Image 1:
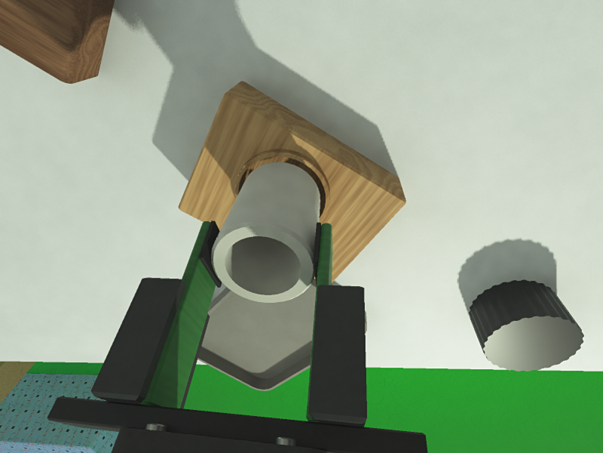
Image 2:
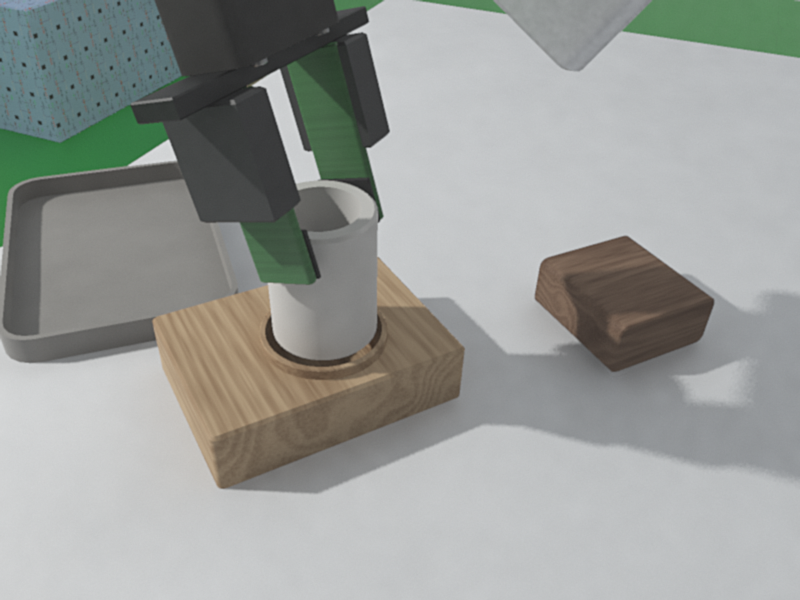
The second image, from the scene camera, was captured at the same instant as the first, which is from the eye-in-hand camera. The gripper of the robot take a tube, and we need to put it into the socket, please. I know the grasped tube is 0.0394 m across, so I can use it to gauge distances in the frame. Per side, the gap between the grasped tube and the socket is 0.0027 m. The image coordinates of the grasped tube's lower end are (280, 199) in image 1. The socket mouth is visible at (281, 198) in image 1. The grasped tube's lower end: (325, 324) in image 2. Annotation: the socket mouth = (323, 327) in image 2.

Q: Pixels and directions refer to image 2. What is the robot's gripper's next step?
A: It's lined up and straight, so guide it straight in.
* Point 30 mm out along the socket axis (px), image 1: (270, 232)
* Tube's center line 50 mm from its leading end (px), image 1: (263, 264)
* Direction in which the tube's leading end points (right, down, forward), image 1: [0.08, -0.56, 0.83]
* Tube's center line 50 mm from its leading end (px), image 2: (319, 213)
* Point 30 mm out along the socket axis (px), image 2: (321, 263)
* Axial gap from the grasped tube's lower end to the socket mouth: 1.9 mm
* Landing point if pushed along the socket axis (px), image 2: (325, 328)
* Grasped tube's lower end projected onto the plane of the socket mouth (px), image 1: (281, 197)
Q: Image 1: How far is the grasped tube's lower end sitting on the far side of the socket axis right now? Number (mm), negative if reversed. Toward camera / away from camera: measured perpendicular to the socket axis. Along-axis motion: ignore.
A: -0.6
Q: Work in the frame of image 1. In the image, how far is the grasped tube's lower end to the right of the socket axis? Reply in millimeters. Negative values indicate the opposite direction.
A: -0.2
